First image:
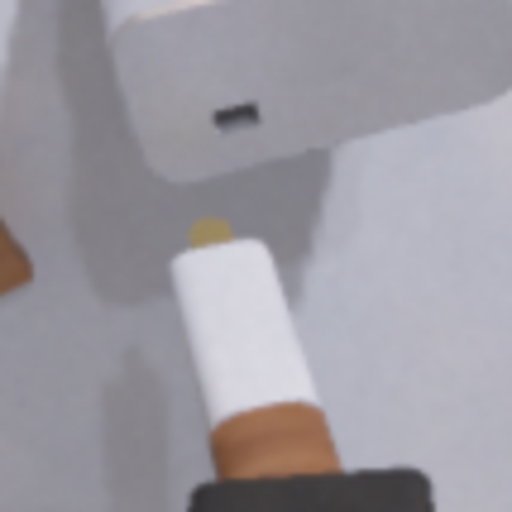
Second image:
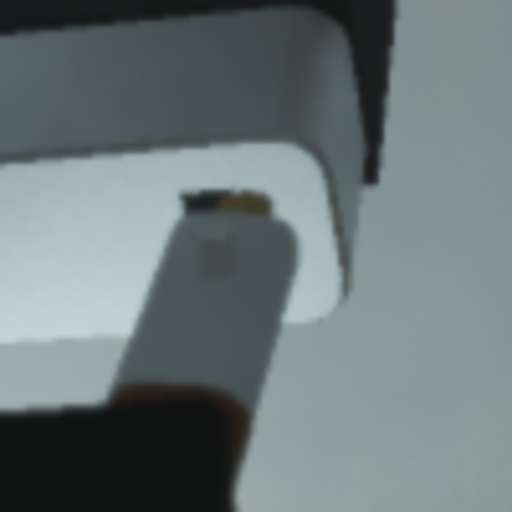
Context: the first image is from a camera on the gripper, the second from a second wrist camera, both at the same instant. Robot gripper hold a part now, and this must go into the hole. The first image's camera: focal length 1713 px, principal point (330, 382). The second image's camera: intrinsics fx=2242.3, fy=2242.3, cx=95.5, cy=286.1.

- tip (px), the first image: (205, 221)
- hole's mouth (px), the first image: (236, 118)
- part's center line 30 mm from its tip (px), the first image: (261, 412)
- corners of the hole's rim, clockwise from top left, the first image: (210, 112), (255, 100), (261, 124), (217, 136)
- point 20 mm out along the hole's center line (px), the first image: (259, 218)
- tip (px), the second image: (252, 195)
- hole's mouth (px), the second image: (208, 204)
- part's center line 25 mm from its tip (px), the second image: (196, 362)
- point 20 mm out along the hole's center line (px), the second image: (180, 343)
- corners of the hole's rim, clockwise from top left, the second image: (178, 192), (233, 187), (238, 215), (184, 219)
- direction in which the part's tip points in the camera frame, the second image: [0.22, -0.53, 0.82]
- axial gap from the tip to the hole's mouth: 8.5 mm
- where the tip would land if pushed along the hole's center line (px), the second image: (262, 140)
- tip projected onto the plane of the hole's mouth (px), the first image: (198, 180)
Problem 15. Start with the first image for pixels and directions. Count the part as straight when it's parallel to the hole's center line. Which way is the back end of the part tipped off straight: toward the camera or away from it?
The back end is tipped away from the camera.
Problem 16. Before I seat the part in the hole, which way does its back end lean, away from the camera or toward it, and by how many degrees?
Away from the camera, by 5 degrees.
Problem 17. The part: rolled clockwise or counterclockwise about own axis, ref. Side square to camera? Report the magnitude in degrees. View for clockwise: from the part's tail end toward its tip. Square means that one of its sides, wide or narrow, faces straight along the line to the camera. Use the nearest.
Can't tell exactly from this view: somewhere between 31° clockwise and 1° counterclockwise. A closer look or another angle would help.
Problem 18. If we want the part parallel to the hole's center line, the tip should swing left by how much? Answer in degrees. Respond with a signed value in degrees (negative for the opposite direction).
-3
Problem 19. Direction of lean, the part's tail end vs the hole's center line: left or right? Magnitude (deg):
right, 3°
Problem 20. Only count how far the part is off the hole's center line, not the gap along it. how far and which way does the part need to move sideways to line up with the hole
5.4 mm right
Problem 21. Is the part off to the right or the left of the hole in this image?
The left
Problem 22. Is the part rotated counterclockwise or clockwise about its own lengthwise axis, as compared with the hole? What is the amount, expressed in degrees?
Can't tell exactly from this view: somewhere between 31° clockwise and 1° clockwise. A closer look or another angle would help.
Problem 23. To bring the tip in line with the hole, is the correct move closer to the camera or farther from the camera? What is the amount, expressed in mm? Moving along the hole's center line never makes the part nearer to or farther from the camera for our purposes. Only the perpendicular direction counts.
closer, 6.5 mm
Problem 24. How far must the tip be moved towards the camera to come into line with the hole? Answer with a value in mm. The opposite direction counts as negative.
6.5
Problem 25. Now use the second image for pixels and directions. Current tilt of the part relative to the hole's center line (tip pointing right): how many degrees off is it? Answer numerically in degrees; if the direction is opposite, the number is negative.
4
